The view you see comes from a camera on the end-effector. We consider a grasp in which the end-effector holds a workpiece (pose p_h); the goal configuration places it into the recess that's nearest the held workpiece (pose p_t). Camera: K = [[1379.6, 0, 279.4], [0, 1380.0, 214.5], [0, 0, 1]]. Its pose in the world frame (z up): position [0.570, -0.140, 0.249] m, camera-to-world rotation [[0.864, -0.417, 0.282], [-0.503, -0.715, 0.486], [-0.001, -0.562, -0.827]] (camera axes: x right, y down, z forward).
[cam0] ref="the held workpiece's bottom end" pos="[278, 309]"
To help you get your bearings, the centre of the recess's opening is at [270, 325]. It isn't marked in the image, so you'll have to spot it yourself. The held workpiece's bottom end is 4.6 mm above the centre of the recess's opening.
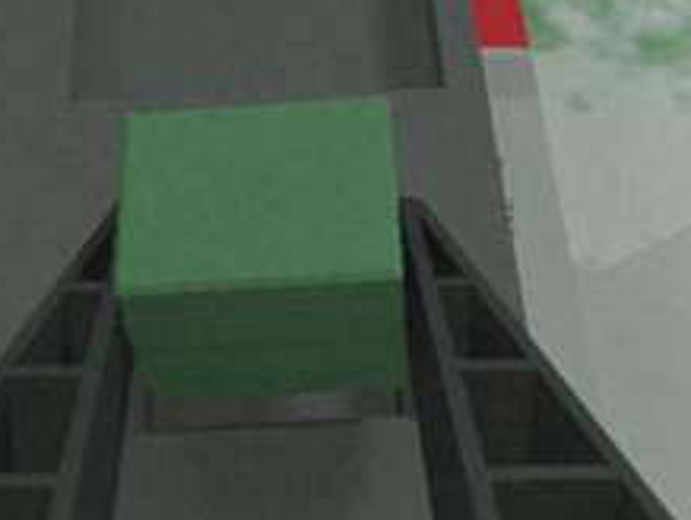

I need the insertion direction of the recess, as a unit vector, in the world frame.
[0.00, 0.00, -1.00]
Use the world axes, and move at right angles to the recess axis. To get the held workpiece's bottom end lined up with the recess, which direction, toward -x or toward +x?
-x
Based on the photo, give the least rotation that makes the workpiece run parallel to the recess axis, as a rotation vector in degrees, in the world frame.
[2, 5, 0]
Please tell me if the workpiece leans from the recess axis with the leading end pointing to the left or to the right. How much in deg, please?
5 deg right
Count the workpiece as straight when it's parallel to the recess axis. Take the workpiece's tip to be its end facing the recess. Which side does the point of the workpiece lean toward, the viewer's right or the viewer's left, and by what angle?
The viewer's right, 5°
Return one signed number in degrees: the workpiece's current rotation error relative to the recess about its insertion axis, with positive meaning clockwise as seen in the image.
2
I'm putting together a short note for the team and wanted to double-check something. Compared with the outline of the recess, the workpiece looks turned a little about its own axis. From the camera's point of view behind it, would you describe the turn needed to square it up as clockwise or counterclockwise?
Counterclockwise
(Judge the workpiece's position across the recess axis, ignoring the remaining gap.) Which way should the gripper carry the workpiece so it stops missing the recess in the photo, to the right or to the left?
It should carry it to the left.
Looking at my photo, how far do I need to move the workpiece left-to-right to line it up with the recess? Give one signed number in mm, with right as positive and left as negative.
-1.2 mm
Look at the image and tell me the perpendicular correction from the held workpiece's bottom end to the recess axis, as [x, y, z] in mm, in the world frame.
[-1.1, 0.5, 0.0]
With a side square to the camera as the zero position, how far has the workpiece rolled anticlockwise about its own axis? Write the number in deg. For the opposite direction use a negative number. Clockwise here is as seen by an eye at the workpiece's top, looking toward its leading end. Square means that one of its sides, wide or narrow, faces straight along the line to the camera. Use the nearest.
-9
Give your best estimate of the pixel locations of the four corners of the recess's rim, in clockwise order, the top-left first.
[146, 247], [385, 237], [404, 410], [145, 421]
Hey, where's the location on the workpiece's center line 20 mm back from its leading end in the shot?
[264, 238]
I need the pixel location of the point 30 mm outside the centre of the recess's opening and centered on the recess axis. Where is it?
[269, 214]
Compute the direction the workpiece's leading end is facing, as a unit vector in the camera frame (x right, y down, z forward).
[0.09, 0.55, 0.83]
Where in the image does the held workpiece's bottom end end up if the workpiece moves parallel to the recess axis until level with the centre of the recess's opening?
[278, 325]
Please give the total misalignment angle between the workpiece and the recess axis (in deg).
5
